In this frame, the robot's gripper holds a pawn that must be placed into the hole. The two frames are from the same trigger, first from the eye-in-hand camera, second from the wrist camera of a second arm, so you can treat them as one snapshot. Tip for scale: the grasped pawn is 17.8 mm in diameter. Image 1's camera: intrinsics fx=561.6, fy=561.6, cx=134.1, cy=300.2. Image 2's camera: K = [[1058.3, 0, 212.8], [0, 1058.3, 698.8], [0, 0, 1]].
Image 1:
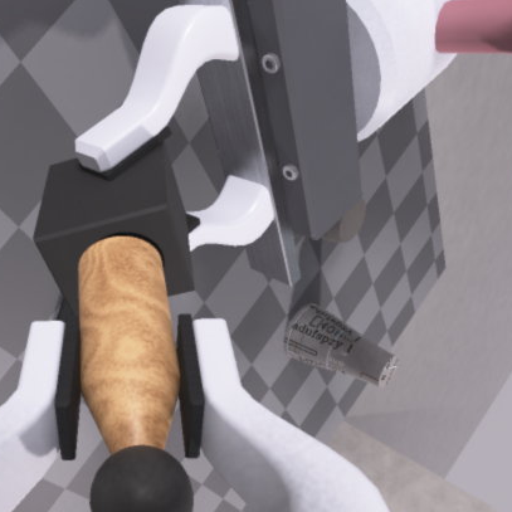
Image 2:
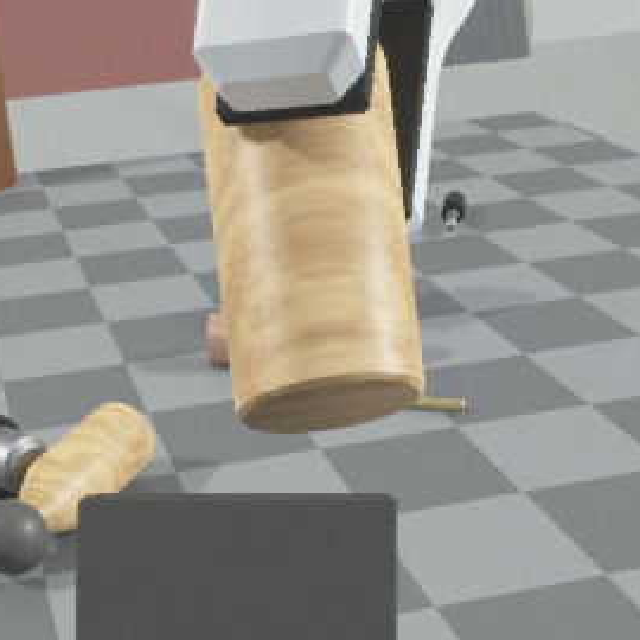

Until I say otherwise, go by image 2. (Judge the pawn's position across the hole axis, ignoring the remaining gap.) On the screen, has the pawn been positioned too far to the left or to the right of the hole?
It has been positioned too far to the right.
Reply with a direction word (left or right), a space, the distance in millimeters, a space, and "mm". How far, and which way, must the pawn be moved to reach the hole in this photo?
left 7.9 mm
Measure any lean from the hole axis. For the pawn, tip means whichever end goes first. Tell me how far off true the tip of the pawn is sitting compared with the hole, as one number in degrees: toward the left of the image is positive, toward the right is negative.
-7°
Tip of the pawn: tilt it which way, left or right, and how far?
7° to the left
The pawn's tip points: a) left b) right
b
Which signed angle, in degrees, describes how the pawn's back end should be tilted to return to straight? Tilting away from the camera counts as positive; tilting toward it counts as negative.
+3°
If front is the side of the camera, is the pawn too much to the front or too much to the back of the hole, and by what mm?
Too much to the front, 1.3 mm.
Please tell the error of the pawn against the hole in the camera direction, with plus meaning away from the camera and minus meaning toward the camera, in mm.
-1.3 mm
